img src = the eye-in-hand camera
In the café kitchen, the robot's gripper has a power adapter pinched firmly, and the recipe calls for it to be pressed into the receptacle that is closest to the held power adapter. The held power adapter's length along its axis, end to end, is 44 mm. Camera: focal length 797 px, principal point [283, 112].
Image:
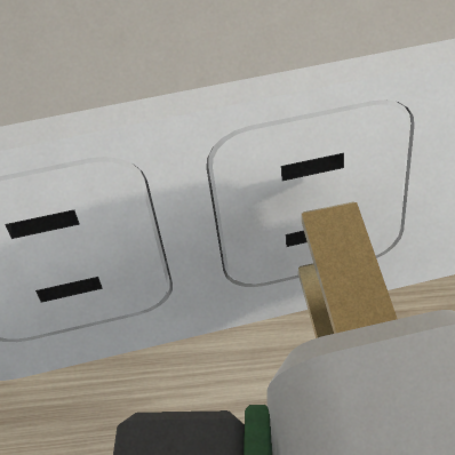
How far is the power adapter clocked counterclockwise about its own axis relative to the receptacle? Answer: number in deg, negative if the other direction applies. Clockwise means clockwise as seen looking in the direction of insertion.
-1

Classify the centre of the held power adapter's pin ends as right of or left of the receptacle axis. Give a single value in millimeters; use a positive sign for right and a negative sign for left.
-0.1

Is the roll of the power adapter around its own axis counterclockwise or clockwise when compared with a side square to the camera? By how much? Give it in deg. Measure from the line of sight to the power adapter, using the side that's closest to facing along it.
clockwise, 11 degrees

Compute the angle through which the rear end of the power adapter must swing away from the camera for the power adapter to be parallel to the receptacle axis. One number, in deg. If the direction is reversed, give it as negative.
-8

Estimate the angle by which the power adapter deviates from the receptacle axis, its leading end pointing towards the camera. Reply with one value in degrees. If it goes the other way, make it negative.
8

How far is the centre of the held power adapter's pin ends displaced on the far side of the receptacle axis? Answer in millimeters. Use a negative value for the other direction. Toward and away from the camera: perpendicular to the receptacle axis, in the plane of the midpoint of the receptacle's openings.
0.5

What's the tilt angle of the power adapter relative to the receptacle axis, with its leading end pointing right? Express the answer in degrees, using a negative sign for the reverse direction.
2

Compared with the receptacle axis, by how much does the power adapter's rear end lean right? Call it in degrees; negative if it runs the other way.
-2
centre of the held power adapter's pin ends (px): [324, 237]
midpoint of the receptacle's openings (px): [313, 202]
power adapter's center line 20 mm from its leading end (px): [377, 406]
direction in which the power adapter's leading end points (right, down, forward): [-0.23, -0.77, 0.60]
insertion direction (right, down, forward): [-0.24, -0.67, 0.70]
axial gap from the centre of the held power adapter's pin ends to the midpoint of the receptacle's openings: 4.9 mm
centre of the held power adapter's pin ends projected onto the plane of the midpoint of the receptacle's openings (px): [313, 205]
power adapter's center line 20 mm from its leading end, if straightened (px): [380, 394]
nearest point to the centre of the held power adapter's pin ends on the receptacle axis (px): [325, 234]
